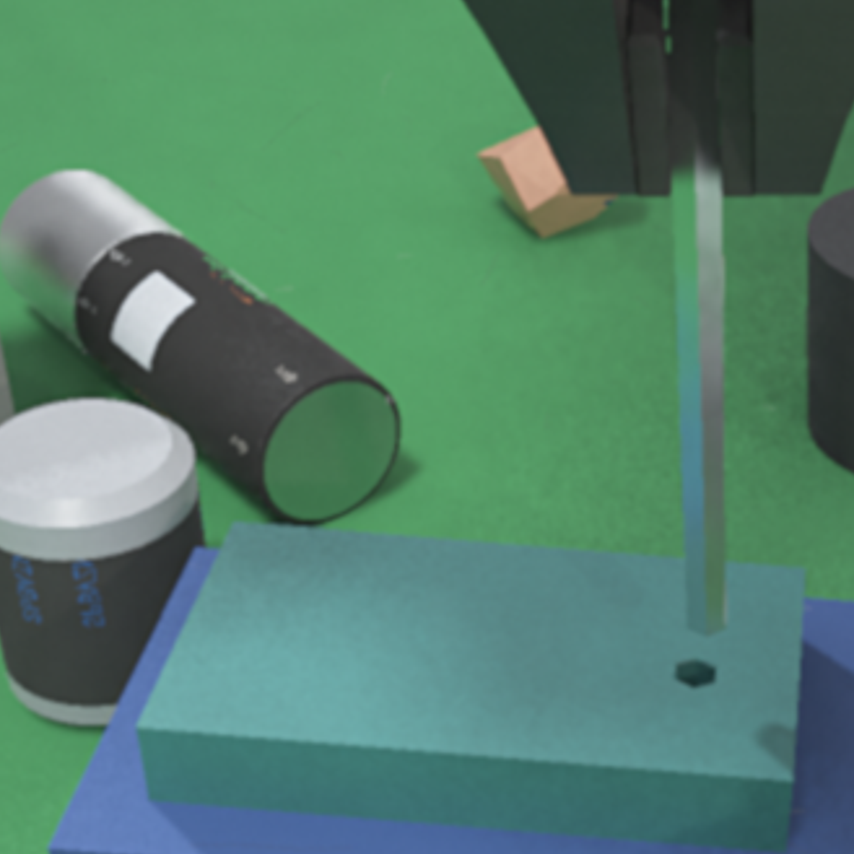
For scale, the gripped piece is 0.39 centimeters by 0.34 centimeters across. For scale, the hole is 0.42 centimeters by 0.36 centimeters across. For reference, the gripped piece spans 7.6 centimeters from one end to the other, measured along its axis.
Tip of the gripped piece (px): [706, 623]
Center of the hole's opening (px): [695, 672]
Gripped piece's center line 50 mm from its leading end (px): [695, 117]
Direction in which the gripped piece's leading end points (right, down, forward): [-0.01, 0.71, 0.70]
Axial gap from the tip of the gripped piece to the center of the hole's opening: 7.0 mm
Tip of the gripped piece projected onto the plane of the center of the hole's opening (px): [703, 684]
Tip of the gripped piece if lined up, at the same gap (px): [699, 611]
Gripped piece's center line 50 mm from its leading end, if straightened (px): [738, 74]
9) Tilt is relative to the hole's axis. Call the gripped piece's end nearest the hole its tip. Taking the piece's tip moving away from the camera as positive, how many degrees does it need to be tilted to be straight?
-8°
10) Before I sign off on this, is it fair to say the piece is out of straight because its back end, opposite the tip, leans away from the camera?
No
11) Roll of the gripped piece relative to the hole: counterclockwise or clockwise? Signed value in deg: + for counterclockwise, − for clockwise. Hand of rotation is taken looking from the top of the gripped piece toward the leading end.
+3
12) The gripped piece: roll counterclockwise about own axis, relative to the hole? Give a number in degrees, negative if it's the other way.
+3
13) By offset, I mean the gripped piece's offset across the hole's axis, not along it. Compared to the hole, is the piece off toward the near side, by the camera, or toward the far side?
Toward the near side, 1.6 mm.
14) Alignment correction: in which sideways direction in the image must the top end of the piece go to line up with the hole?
Right
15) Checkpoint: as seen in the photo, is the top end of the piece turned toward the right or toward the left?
left
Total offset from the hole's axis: 1.8 mm
